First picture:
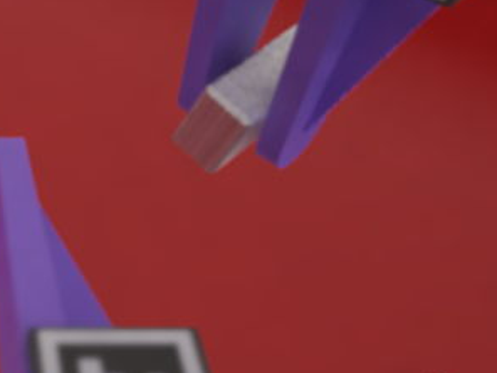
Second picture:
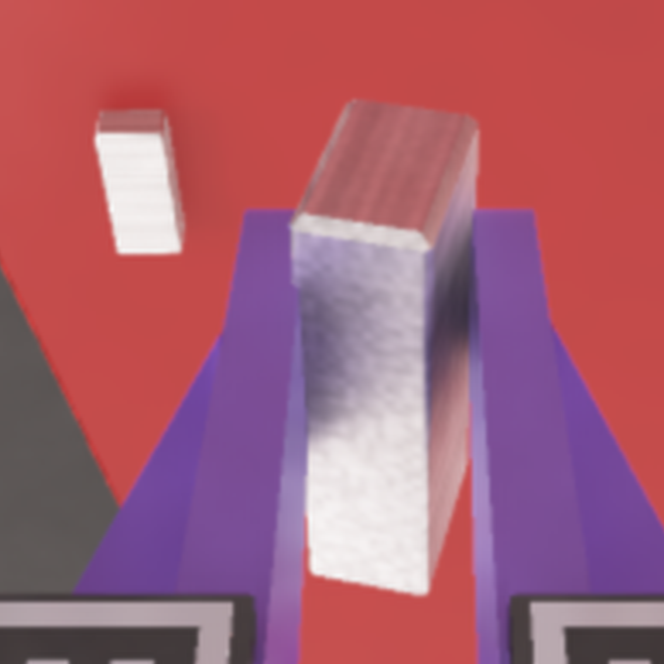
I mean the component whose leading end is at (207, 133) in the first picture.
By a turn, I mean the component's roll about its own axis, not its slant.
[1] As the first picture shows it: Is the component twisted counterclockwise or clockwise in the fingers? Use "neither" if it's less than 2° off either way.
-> clockwise
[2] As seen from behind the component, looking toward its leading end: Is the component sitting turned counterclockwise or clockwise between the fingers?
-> counterclockwise
